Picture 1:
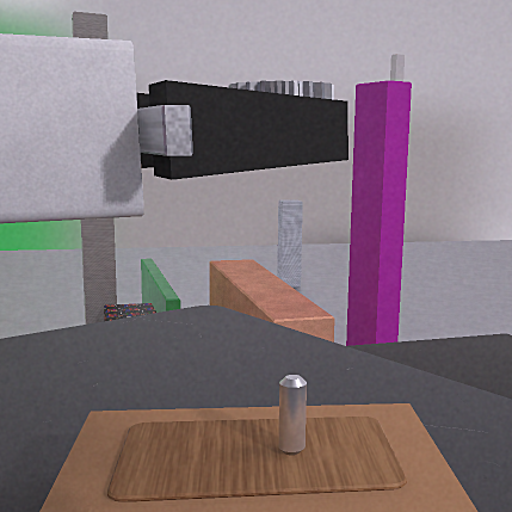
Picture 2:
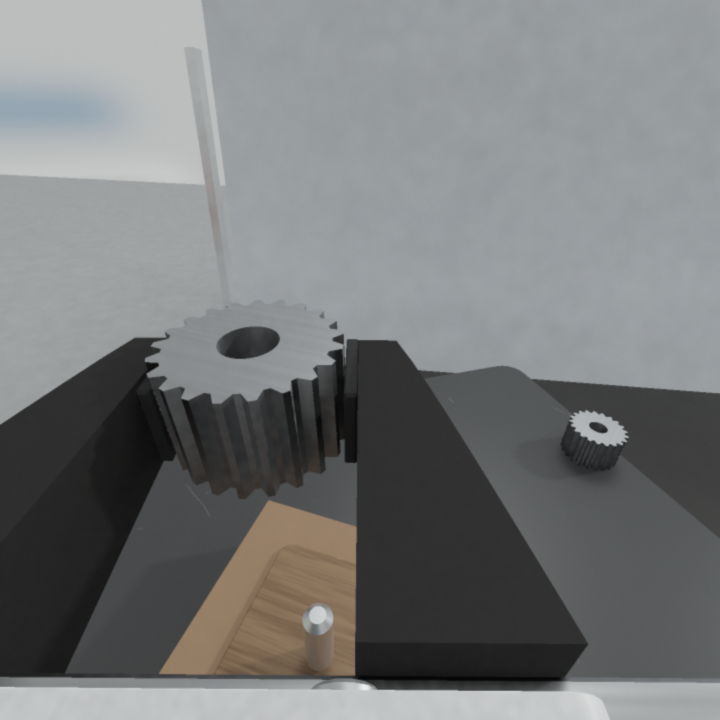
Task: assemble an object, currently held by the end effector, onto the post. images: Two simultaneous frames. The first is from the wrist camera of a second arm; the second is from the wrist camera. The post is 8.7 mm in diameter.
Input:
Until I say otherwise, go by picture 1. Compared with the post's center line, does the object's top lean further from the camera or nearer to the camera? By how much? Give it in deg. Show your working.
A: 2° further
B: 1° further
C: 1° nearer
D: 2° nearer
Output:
If it were straight, the object would be seen about 88° from end-on
It's seen about 90° from end-on
Its top leans 90 - 88 = 2° further from the camera, so its lower end points nearer to the camera
=> A
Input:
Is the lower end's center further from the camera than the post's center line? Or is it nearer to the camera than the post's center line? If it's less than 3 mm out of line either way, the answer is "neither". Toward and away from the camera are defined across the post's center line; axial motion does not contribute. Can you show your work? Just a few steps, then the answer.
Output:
Picture 1: lower end at (283, 152), post at (293, 377)
Picture 2: lower end at (265, 430), post at (317, 615)
Let g be the gap along the axis, d the offset away from picture 1's camera, and s the offset to the right in picture 1
s ≈ -4.2 mm
In picture 1 it looks 68.3 mm out along the axis: 0.94 g + 0.33 d = 68.3
In picture 2 it looks -8.4 mm across the axis (right is positive): -0.87 d + 0.5 s = -8.4
Solving: g = 70.1 mm, d = 7.2 mm
=> Further
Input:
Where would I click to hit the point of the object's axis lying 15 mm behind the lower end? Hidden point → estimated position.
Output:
(282, 102)
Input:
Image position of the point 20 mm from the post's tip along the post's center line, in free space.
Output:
(294, 316)
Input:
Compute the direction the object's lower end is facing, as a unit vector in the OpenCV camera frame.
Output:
[0.01, 0.98, 0.19]
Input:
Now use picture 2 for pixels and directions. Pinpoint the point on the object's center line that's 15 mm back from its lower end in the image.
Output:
(253, 365)
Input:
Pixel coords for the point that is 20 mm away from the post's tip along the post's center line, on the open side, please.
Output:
(316, 574)
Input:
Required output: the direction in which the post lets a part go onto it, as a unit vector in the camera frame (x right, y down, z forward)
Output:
[-0.03, 0.85, 0.53]
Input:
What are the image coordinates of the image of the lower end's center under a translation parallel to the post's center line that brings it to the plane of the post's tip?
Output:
(287, 618)
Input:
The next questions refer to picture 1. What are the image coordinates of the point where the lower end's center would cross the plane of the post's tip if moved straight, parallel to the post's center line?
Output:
(280, 369)
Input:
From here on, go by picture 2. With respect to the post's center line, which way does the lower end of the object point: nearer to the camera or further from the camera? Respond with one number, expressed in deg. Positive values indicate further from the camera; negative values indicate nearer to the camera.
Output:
1
